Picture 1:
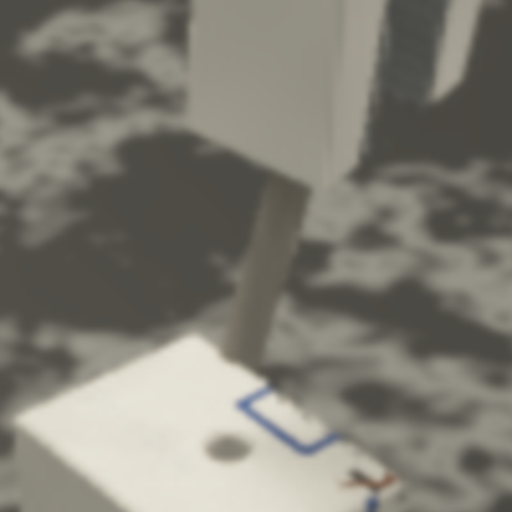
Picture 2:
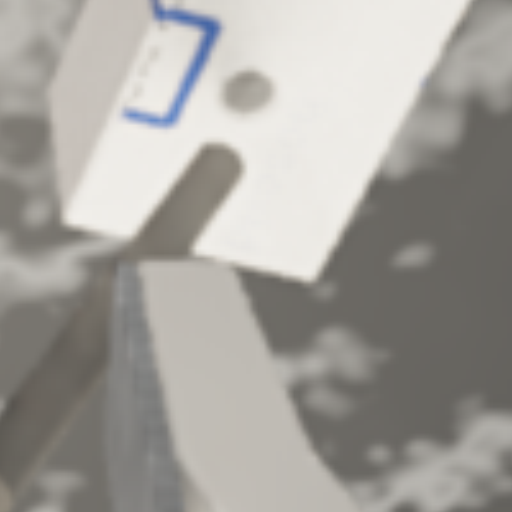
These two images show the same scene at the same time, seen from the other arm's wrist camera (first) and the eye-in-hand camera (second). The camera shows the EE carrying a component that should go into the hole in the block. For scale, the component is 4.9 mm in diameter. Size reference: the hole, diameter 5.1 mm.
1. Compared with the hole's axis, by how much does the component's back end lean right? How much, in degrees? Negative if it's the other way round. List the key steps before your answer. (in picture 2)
Tip at (220,163)
30 mm back along its center line: (72,367)
If it were straight, that would be at (275,403)
The difference has a component of 189.5 px left
At about 12.92 px/mm, that's 189.5 / 12.92 = 14.7 mm
Its back end leans asin(14.7 / 30) = 29° that way, so its tip points right
Answer: -29

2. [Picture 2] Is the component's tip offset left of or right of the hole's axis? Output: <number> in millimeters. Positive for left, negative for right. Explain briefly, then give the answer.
Tip at (220,163), hole at (249,95)
Gap along the axis ≈ 8.6 mm
Pushed straight in, it lands at (208,106)
Its miss has a component of 42.3 px left
Scale that way ≈ 10.87 px/mm
Offset = 42.3 / 10.87 = 3.9 mm
Answer: 3.9
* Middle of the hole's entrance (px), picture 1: (227,445)
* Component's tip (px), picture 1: (237,363)
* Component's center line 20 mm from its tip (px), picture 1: (289,187)
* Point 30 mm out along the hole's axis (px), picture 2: (305,315)
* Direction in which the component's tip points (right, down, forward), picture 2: [0.51, -0.49, 0.71]
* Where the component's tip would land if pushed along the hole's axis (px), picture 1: (237,425)

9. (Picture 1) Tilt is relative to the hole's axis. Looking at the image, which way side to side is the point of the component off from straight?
Left

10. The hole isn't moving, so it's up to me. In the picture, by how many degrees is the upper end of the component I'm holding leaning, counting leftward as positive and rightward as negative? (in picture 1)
-16°
